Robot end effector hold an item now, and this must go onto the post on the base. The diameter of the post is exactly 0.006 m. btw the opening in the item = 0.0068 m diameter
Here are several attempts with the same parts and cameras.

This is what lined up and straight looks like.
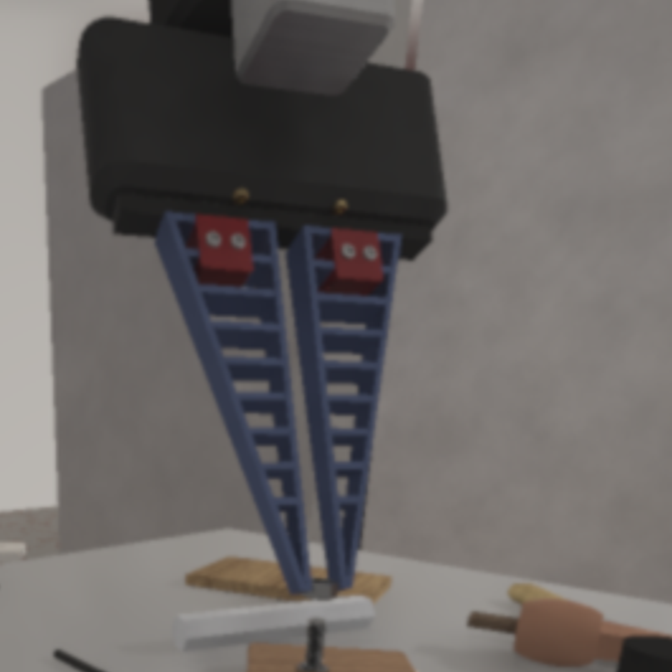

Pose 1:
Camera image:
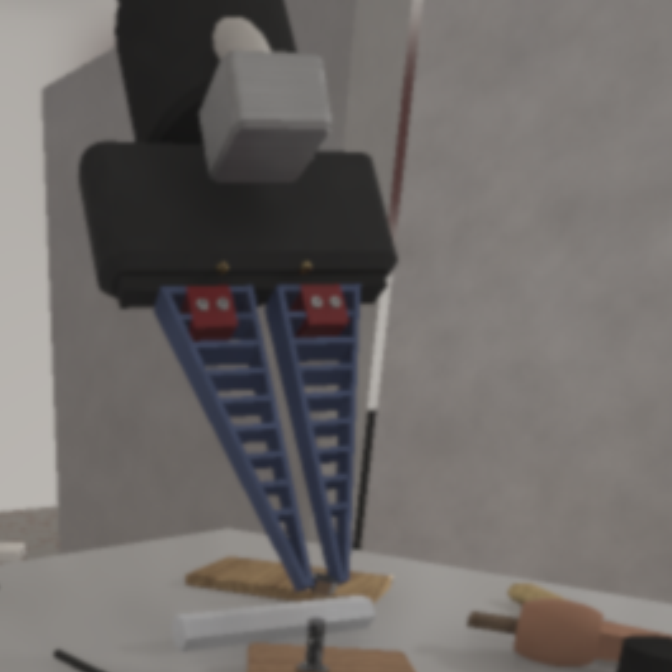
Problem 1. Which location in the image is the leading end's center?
[319, 590]
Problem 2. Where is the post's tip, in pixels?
[317, 619]

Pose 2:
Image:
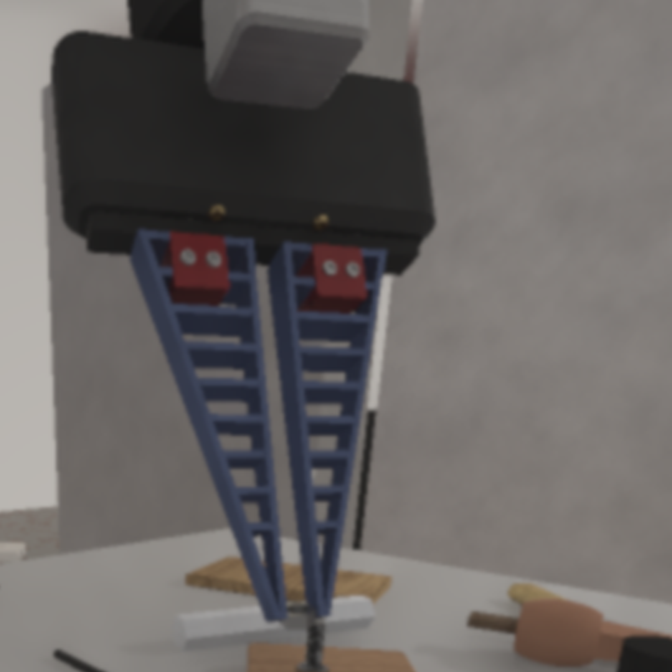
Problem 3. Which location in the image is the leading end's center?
[297, 623]
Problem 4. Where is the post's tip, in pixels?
[317, 619]

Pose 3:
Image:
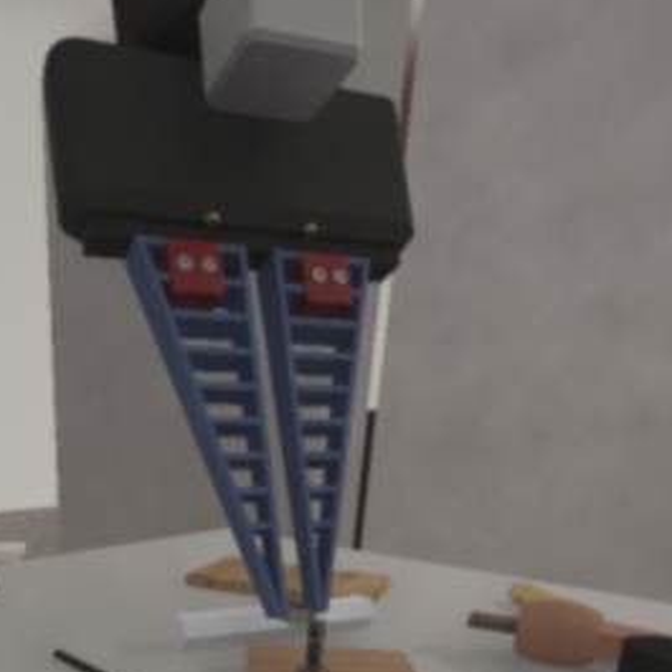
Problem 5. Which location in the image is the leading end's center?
[295, 620]
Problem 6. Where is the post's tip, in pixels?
[317, 619]

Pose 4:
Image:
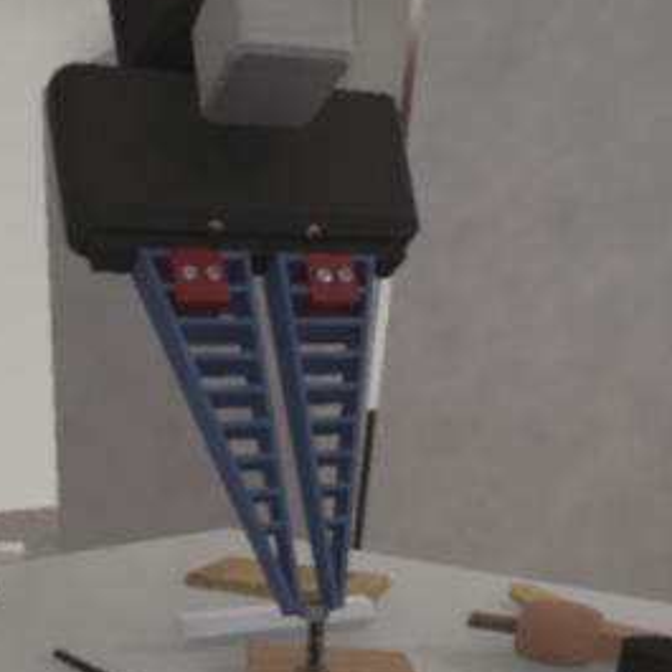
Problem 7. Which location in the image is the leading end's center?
[311, 617]
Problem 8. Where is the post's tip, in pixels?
[317, 619]

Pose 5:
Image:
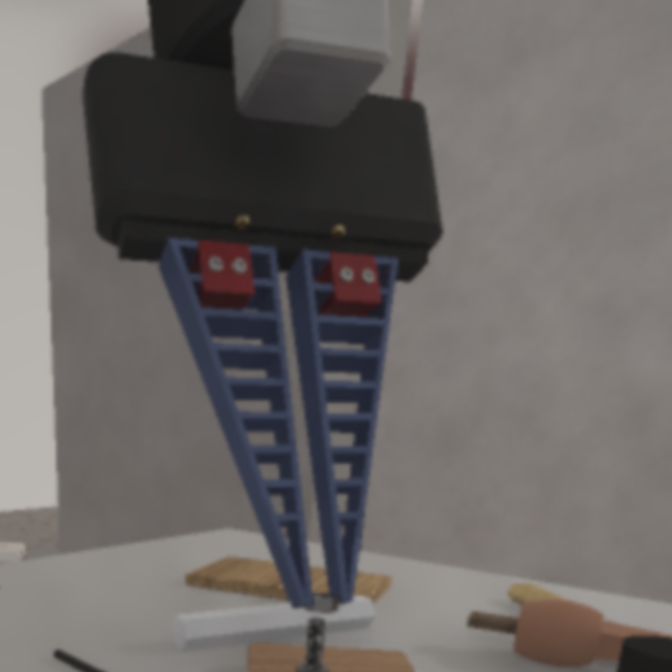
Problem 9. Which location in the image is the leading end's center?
[320, 610]
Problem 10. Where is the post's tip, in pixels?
[317, 619]

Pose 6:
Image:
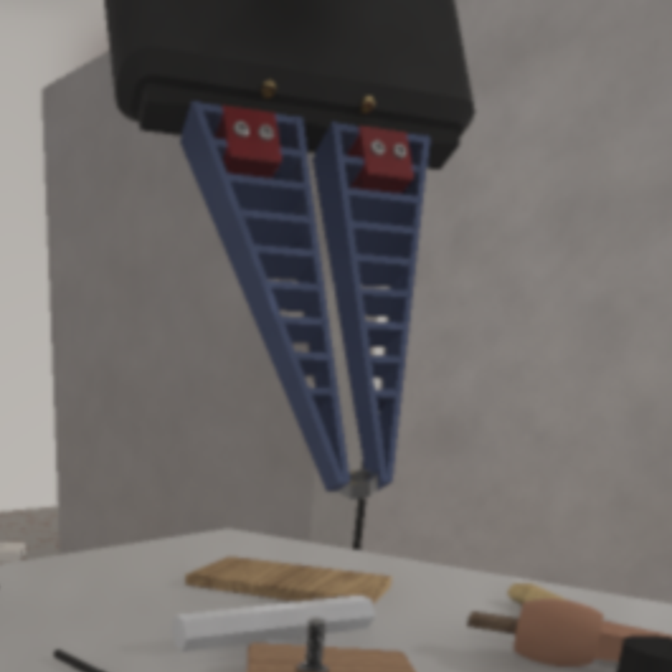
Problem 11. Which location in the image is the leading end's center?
[358, 492]
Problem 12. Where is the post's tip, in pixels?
[317, 619]

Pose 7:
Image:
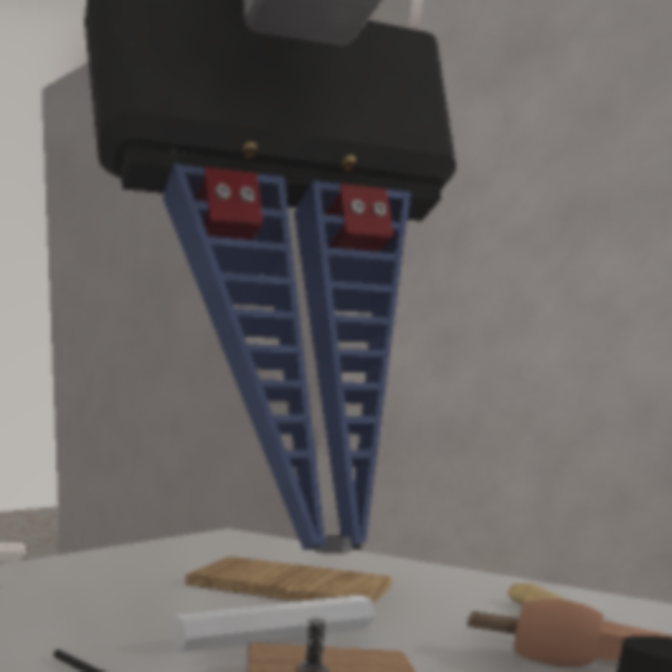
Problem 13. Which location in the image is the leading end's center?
[332, 552]
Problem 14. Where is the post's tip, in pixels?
[317, 619]
